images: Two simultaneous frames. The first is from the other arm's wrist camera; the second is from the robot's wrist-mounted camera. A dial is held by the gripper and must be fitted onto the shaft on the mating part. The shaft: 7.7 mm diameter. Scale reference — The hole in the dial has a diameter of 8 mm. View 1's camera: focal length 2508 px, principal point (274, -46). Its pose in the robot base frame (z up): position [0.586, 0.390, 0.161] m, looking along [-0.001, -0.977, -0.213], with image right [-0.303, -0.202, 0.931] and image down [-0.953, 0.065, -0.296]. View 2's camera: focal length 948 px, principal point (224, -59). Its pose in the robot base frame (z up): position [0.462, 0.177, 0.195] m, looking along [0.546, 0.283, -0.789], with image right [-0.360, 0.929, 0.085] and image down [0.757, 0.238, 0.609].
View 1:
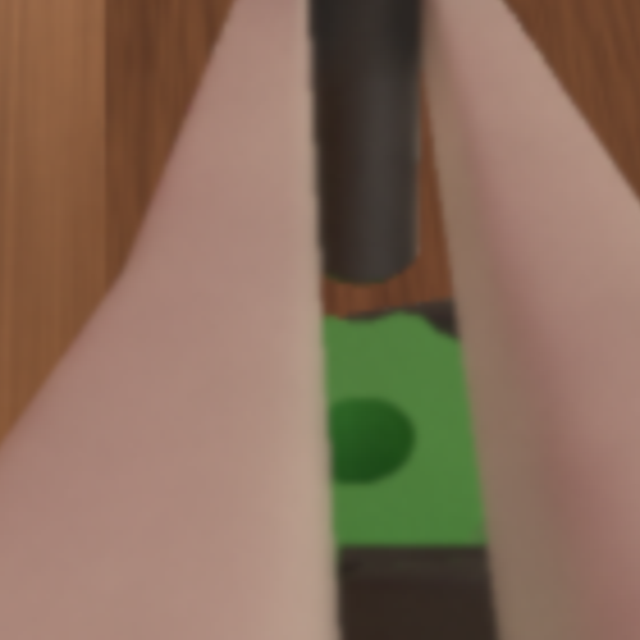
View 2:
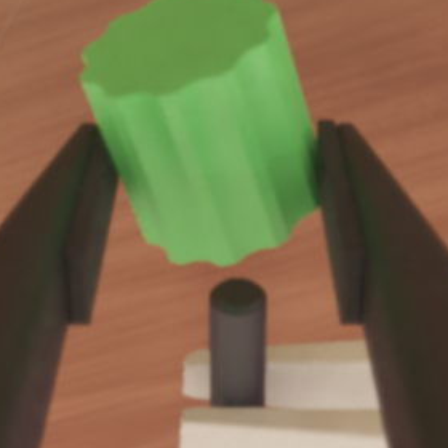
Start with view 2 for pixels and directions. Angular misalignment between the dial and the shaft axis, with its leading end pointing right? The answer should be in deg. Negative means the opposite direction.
16
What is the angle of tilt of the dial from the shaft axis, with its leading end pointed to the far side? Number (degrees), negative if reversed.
7
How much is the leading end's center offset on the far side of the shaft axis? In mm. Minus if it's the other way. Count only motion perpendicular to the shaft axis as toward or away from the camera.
-0.2
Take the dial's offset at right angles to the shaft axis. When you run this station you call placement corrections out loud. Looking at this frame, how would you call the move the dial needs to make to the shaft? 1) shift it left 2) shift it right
2
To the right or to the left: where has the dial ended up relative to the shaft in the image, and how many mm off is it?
To the left, 0.7 mm
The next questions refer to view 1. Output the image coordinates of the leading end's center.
(359, 440)
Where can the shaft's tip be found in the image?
(359, 262)
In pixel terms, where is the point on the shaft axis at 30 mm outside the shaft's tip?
(354, 630)
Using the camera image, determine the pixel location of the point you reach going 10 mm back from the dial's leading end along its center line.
(372, 531)
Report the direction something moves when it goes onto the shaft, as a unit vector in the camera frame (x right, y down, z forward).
[0.00, -0.93, -0.38]
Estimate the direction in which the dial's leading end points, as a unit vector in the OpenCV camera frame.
[-0.12, -0.78, -0.62]
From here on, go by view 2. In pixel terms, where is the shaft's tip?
(238, 291)
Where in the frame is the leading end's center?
(232, 195)
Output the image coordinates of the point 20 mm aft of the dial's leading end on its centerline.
(187, 64)
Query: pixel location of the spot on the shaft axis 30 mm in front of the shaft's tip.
(239, 82)
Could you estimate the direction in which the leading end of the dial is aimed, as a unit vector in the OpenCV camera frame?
[0.27, 0.88, 0.39]
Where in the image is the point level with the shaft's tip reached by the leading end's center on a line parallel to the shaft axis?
(232, 292)
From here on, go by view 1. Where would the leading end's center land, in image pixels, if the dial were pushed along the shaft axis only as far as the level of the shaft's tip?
(361, 257)
